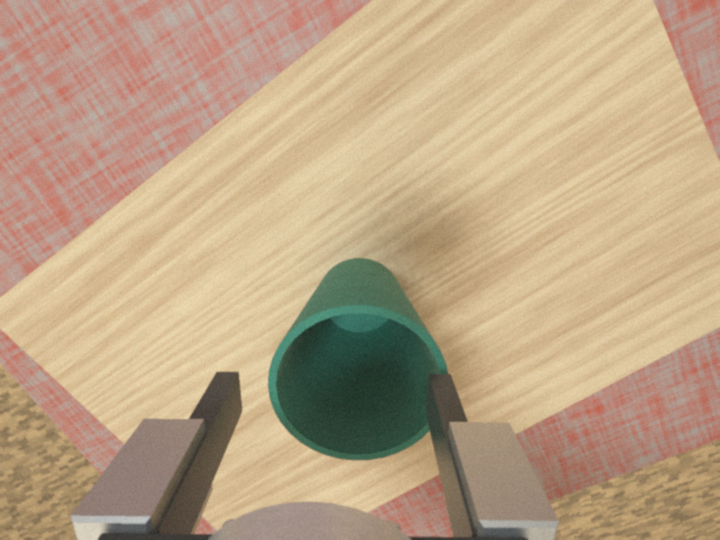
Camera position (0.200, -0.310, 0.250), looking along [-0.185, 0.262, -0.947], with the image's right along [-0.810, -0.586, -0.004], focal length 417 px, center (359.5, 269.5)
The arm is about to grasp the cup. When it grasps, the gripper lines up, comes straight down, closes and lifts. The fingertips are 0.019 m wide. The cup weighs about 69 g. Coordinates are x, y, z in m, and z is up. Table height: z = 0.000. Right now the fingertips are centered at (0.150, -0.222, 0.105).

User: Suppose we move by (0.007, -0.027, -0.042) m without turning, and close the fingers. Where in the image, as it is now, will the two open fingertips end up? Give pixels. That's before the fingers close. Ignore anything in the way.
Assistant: (282, 291) and (438, 293)

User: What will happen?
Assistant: It's held firmly, and lifts cleanly.
